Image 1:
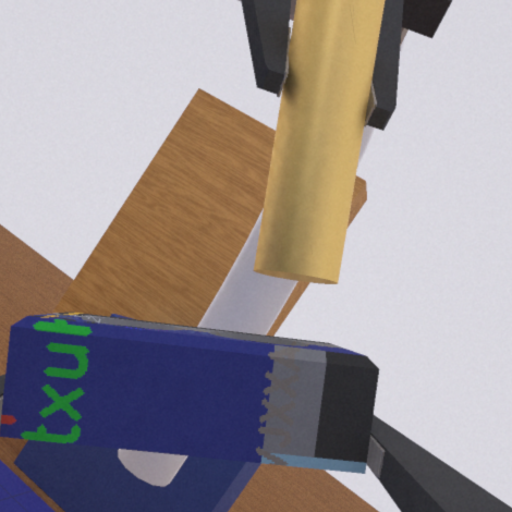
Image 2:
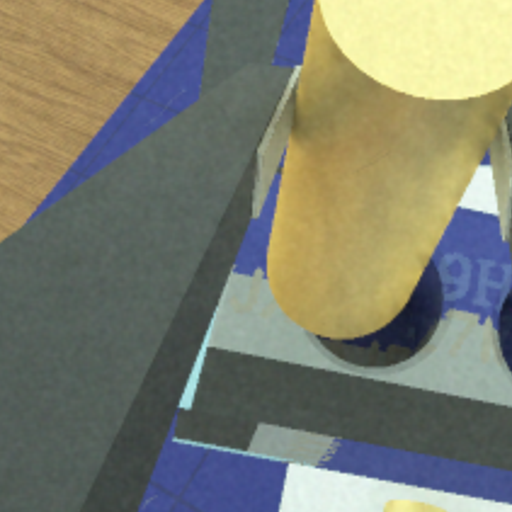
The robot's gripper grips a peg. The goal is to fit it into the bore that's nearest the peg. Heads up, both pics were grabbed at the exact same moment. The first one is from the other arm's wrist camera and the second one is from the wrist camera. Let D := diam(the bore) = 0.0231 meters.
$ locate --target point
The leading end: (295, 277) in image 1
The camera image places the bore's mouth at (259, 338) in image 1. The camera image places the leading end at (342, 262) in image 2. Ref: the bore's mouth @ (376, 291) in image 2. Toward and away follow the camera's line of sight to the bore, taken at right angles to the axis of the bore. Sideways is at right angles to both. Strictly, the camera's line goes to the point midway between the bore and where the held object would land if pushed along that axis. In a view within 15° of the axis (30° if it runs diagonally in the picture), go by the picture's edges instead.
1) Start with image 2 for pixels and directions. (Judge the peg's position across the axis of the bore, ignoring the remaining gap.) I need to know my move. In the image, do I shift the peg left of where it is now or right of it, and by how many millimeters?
Right of it, 6.6 mm
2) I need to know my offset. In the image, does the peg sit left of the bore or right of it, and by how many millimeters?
Left of it, 6.6 mm
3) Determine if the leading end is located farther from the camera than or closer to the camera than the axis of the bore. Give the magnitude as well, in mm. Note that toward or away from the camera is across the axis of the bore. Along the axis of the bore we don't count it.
Closer, 4.5 mm
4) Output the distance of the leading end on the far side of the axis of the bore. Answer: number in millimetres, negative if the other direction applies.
-4.5
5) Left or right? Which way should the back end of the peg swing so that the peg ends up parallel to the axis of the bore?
Right
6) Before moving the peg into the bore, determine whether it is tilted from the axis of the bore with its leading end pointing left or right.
Right
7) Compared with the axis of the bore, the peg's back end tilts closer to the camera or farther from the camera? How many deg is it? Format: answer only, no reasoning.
Closer, 1°
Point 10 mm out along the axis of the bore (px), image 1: (264, 299)
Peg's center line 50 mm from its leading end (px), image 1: (326, 84)
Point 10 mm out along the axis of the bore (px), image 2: (387, 271)
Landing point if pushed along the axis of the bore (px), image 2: (326, 297)
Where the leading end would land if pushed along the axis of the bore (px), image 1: (287, 341)
